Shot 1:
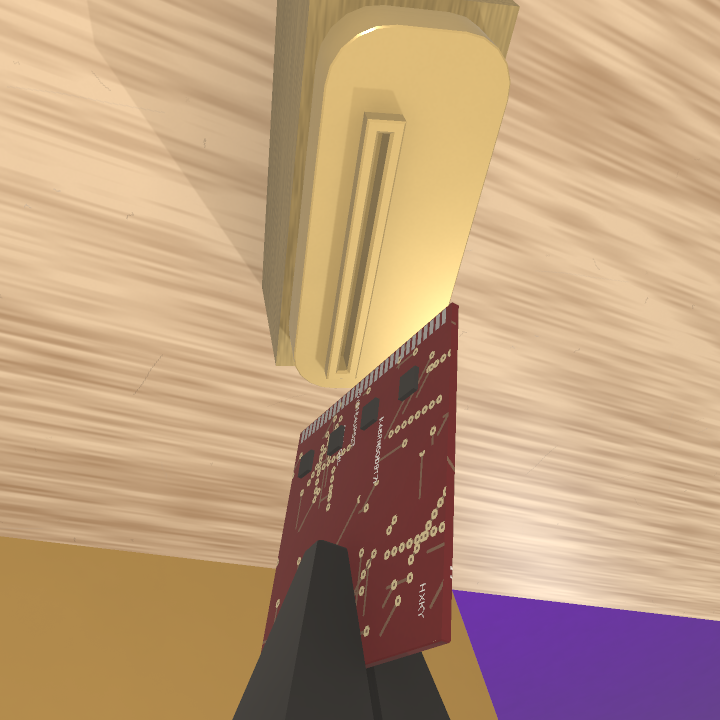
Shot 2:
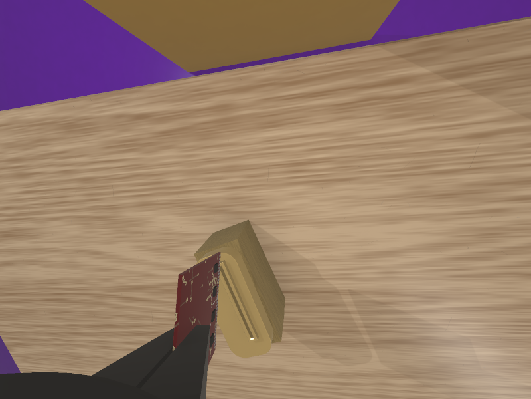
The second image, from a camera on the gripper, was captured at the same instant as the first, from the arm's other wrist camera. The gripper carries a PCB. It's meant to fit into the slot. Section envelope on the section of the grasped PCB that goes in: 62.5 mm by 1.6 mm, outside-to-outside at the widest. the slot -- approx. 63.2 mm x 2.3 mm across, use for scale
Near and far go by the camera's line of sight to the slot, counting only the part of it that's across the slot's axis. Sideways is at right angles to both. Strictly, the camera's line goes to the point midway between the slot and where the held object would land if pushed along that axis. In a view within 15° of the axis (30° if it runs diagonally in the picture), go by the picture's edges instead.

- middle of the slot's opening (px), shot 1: [361, 268]
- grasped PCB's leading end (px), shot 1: [368, 377]
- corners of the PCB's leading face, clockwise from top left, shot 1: [302, 430], [448, 304], [455, 307], [308, 432]
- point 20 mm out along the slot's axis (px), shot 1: [379, 325]
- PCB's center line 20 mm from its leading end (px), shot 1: [359, 455]
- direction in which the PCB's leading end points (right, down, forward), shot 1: [0.10, -0.79, 0.60]
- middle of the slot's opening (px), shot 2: [236, 303]
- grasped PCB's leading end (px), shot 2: [217, 299]
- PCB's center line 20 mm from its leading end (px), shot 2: [208, 312]
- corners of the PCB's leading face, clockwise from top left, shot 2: [218, 253], [220, 253], [215, 347], [213, 347]
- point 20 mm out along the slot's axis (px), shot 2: [226, 323]
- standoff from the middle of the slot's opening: 17.5 mm
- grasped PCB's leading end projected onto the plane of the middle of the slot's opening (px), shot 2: [226, 284]
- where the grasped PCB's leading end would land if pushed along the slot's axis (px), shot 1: [354, 327]

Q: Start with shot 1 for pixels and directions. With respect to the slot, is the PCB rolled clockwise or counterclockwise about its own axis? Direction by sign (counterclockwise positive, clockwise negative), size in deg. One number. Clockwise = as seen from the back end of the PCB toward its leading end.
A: -23

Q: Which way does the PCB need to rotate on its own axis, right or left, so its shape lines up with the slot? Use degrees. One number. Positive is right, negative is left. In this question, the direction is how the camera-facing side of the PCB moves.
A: -23

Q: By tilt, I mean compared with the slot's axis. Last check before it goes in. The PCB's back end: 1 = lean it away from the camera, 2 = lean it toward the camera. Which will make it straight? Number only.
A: 2

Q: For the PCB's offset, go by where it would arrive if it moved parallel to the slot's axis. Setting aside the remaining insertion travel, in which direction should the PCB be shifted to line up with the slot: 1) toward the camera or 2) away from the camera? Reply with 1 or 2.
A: 1

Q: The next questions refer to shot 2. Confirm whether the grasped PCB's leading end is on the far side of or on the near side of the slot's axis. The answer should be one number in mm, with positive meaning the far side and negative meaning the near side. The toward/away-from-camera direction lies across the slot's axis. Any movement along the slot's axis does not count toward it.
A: -10.3

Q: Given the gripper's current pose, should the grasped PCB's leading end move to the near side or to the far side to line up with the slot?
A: far side
